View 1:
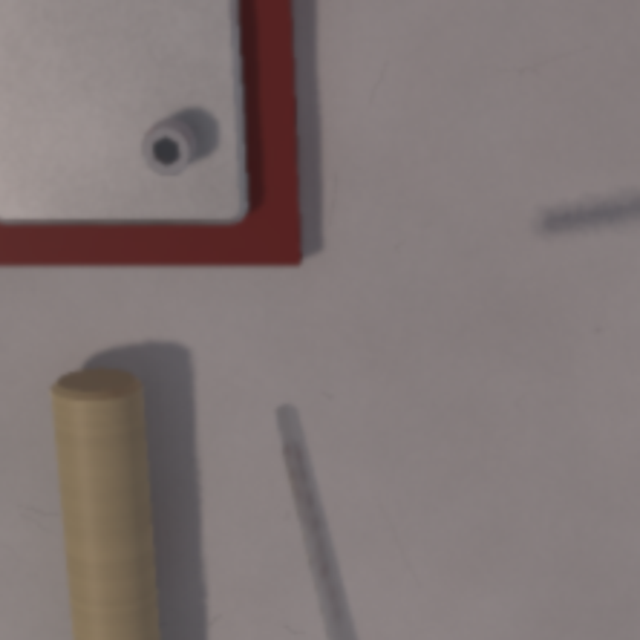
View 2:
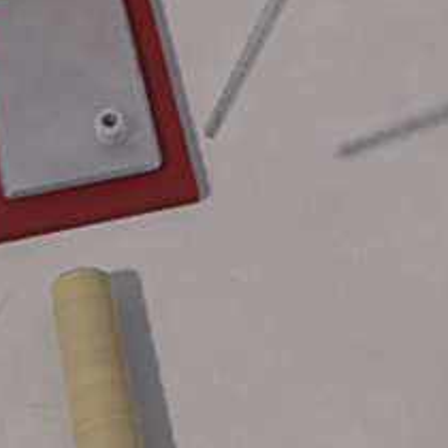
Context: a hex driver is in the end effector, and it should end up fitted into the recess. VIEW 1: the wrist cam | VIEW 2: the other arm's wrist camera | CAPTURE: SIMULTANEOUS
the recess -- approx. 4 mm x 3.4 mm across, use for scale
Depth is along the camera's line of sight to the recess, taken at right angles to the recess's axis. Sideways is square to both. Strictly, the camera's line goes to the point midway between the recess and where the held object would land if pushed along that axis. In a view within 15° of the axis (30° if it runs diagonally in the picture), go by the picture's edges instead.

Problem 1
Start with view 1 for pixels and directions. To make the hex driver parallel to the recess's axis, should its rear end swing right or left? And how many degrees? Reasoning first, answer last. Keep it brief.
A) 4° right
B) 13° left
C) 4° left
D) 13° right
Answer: Leading end at (286, 413)
30 mm back along its center line: (317, 537)
If it were straight, that would be at (263, 502)
The difference has a component of 64.1 px right
At about 9.1 px/mm, that's 64.1 / 9.1 = 7.0 mm
Its rear end leans asin(7.0 / 30) = 13° that way, so its leading end points left
=> B
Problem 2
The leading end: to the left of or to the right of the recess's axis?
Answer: Right
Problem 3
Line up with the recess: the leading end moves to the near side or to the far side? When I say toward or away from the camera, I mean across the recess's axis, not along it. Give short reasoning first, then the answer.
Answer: View 1: leading end at (286, 413), recess at (166, 151)
View 2: leading end at (210, 132), recess at (109, 120)
Let g be the gap along the axis, d the offset away from view 1's camera, and s the offset to the right in view 1
s ≈ 26.4 mm
In view 1 it looks 17.4 mm out along the axis: 0.24 g + 0.95 d - 0.2 s = 17.4
In view 2 it looks -4.5 mm out along the axis: 0.53 g - 0.8 d - 0.28 s = -4.5
Solving: g = 30.0 mm, d = 16.3 mm
=> Near side
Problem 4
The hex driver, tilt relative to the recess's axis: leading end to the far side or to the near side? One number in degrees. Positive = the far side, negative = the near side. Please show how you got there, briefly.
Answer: Leading end at (286, 413)
30 mm back along its center line: (317, 537)
If it were straight, that would be at (263, 502)
The difference has a component of 14.8 px to the far side
At about 8.42 px/mm, that's 14.8 / 8.42 = 1.8 mm
Its rear end leans asin(1.8 / 30) = 3° that way, so its leading end points to the near side
=> -3
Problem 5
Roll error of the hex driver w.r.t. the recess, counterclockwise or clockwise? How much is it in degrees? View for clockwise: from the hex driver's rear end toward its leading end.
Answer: Can't tell exactly from this view: somewhere between 19° clockwise and 10° counterclockwise. A closer look or another angle would help.
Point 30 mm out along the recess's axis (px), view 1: (131, 203)
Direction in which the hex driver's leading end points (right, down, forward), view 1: [-0.19, -0.57, 0.80]
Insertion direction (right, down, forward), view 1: [0.00, -0.45, 0.90]
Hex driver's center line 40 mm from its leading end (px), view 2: (259, 36)
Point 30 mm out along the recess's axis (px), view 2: (101, 42)
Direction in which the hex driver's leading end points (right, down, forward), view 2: [-0.21, 0.54, 0.82]
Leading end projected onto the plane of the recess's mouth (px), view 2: (211, 206)
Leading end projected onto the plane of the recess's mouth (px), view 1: (303, 343)
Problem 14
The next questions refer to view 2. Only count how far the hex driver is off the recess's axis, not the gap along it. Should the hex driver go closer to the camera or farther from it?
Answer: Farther
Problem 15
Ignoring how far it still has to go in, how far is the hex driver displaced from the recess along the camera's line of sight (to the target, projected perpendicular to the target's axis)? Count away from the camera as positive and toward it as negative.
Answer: -23.0 mm
